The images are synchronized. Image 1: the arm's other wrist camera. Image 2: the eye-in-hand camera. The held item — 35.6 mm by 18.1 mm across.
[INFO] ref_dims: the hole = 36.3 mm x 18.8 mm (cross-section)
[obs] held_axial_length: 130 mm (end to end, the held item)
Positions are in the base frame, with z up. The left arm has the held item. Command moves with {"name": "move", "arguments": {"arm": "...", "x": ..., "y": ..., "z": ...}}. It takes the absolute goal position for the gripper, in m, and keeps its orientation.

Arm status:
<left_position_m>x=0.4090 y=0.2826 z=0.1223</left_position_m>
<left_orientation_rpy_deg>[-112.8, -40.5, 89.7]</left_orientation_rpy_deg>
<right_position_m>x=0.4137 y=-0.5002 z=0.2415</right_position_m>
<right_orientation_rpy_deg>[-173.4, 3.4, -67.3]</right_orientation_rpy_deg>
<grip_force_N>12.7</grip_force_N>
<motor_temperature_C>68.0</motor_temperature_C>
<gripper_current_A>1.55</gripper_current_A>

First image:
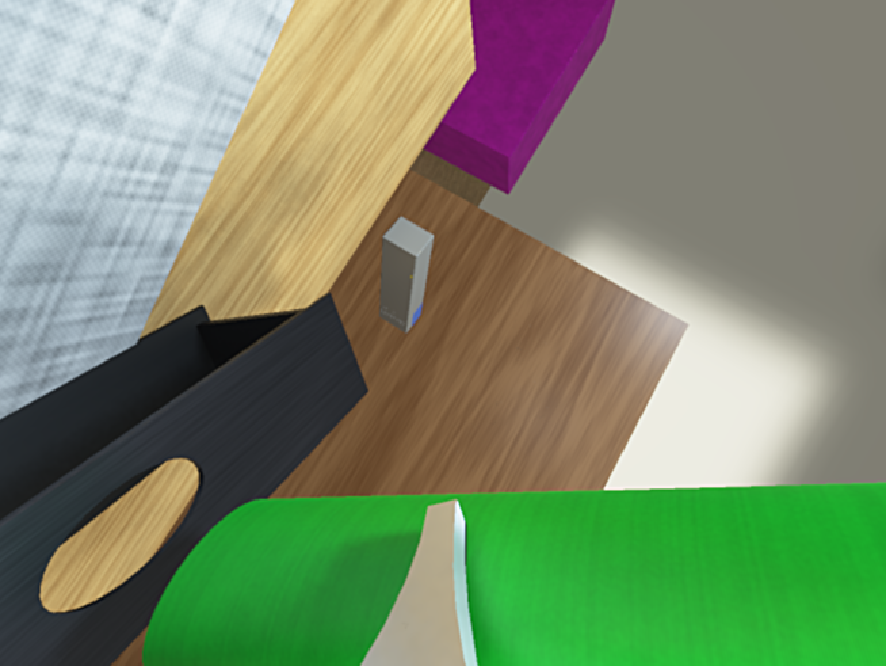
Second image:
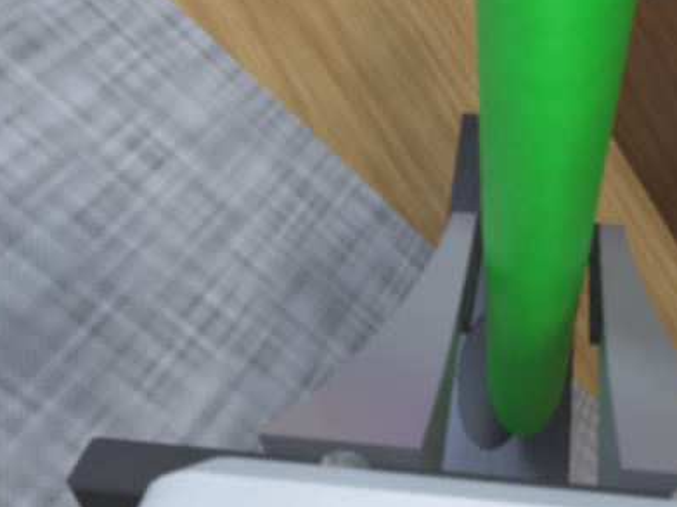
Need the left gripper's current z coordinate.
0.1223 m
